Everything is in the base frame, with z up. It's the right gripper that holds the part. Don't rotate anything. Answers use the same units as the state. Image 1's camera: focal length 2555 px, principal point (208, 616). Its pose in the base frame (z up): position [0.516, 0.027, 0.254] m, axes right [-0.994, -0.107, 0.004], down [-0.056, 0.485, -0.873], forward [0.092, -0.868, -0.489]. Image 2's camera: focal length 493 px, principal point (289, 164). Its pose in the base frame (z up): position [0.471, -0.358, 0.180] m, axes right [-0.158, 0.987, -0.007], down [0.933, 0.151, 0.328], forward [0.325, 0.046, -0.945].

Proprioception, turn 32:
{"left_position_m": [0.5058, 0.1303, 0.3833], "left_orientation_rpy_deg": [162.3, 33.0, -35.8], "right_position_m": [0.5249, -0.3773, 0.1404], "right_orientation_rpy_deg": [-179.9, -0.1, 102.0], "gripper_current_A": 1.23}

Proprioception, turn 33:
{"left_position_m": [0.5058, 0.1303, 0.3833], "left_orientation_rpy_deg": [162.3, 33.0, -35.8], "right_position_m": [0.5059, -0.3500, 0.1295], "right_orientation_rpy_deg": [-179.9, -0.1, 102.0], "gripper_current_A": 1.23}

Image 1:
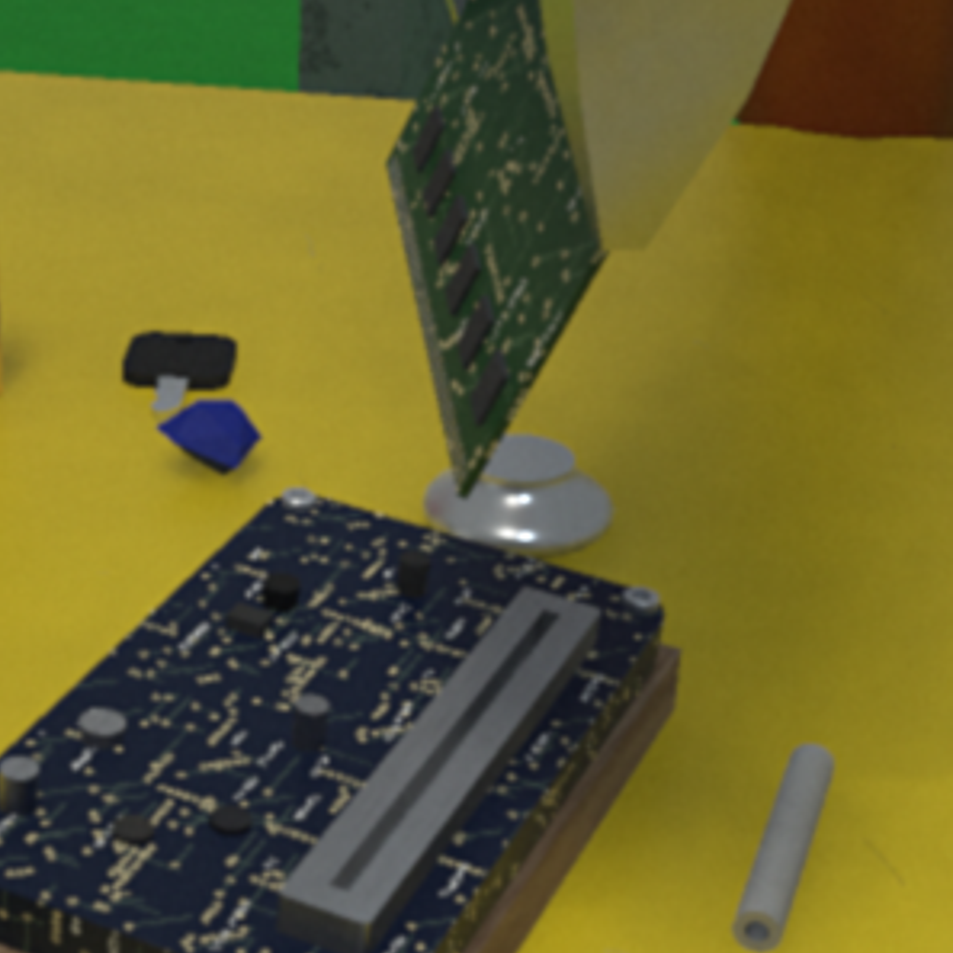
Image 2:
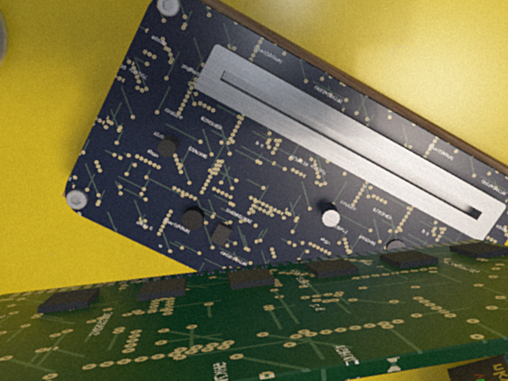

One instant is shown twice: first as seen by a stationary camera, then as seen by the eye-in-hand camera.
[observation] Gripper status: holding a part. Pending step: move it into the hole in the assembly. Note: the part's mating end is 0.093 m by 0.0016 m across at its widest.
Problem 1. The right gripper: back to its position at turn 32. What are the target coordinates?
[0.5249, -0.3773, 0.1404]
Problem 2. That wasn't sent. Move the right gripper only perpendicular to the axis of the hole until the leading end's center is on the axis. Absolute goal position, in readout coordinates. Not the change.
[0.4928, -0.3231, 0.1279]
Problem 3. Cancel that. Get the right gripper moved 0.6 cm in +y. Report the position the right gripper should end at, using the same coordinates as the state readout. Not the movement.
[0.5059, -0.3440, 0.1295]
